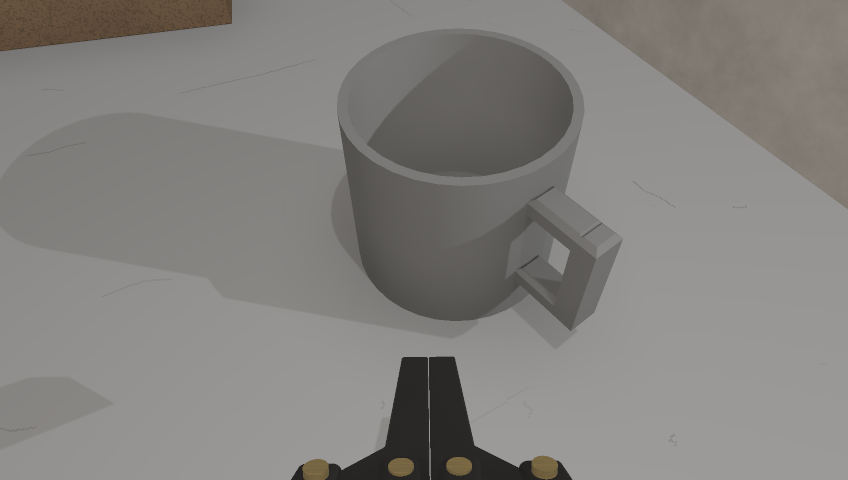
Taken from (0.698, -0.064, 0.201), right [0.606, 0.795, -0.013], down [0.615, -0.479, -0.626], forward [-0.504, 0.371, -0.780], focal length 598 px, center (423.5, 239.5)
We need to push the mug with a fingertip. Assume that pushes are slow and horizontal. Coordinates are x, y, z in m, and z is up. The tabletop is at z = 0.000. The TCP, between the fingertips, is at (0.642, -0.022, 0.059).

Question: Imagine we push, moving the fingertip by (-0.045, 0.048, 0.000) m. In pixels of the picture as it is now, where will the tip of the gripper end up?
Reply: (460, 192)

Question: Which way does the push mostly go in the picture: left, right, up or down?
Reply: up

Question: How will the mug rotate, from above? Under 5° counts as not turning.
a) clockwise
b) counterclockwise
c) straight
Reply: c
